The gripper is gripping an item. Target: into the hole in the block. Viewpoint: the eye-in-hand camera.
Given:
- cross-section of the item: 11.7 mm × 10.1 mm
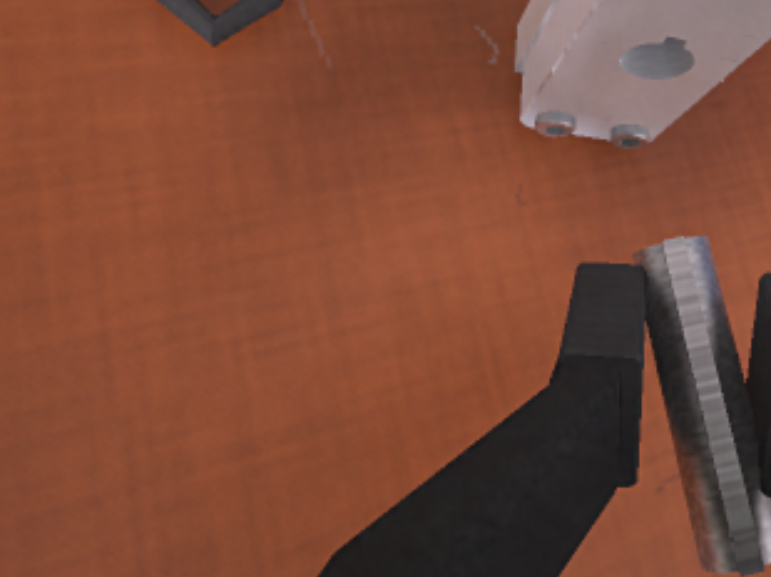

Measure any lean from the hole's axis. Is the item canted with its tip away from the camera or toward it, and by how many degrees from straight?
Tip toward the camera, 6°
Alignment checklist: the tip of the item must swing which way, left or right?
right
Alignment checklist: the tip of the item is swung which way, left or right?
left
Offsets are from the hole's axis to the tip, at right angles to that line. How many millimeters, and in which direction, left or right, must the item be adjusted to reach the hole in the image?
1.4 mm, left
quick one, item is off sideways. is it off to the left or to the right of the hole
to the right
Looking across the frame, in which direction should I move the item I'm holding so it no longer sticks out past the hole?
To the left.
